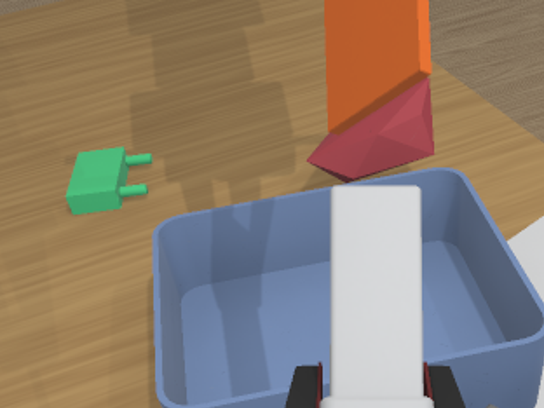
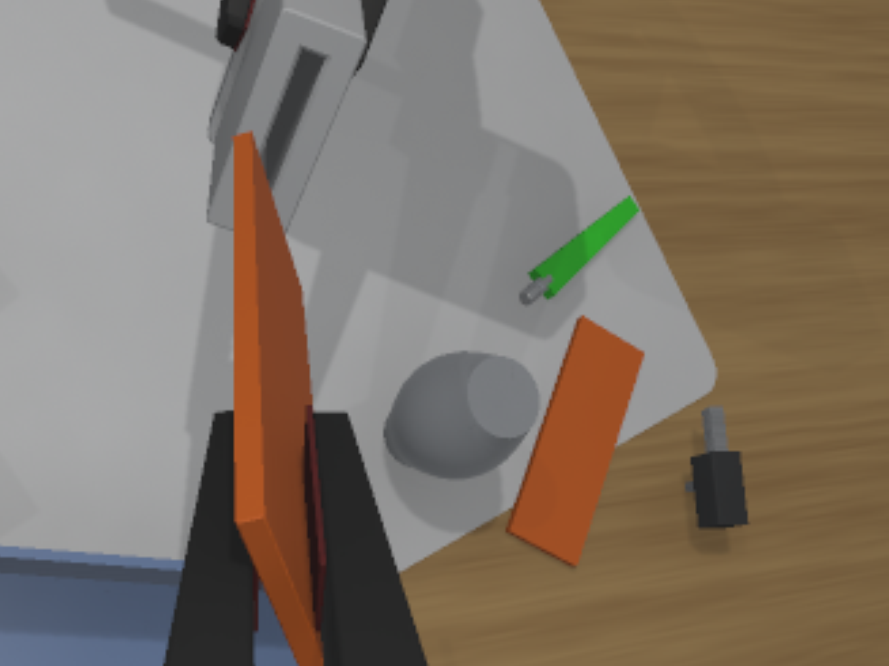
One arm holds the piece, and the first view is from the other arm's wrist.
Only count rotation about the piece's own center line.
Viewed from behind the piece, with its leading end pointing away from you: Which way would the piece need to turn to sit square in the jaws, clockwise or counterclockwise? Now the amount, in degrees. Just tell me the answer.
18° clockwise
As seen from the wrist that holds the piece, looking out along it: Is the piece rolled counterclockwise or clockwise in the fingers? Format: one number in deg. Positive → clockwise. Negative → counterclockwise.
-18
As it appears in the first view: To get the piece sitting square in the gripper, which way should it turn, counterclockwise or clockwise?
Counterclockwise
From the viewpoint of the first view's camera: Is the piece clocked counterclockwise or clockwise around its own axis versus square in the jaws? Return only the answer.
Clockwise
